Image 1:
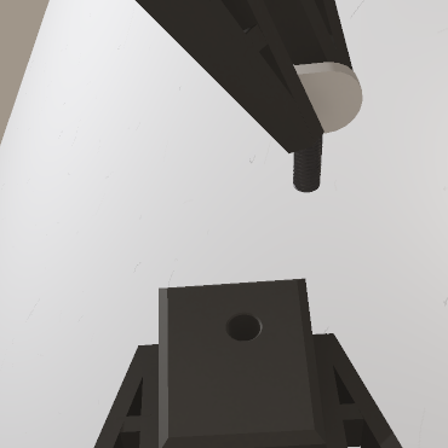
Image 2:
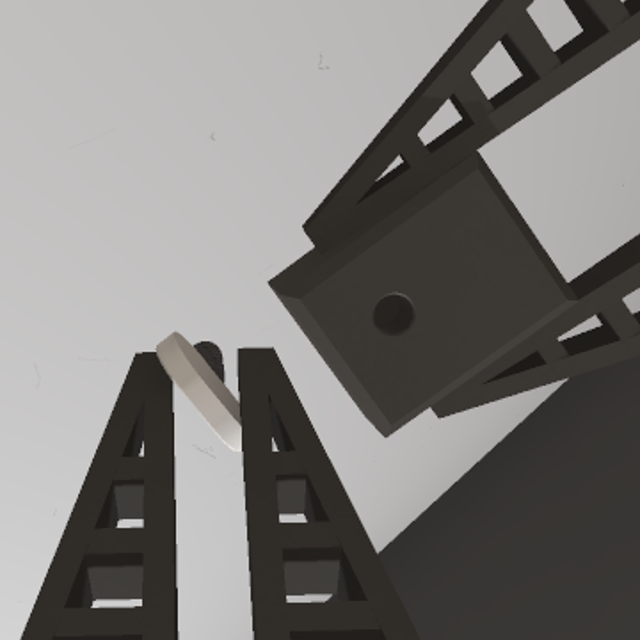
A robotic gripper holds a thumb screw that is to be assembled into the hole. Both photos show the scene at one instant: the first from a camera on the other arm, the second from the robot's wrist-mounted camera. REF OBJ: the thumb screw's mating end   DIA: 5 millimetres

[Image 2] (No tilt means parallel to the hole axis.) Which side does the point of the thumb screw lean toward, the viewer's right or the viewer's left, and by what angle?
The viewer's right, 4.7°

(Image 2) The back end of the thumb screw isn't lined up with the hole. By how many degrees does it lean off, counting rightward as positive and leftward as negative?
-4.7°

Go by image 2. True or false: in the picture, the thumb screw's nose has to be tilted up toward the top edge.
False

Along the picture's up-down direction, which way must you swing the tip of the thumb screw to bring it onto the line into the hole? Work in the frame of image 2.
Downward
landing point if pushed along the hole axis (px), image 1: (305, 215)
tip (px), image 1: (306, 184)
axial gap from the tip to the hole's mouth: 8 mm
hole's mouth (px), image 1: (243, 326)
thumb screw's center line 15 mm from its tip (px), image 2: (206, 386)
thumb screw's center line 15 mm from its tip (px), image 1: (309, 114)
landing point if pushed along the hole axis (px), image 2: (199, 347)
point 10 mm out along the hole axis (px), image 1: (242, 291)
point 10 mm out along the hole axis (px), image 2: (411, 325)

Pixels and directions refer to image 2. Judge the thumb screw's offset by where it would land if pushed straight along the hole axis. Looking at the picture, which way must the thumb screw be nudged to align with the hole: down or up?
Up

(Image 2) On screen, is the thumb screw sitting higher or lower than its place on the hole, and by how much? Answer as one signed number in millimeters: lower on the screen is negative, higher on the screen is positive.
-5 mm
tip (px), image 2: (205, 358)
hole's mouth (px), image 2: (394, 314)
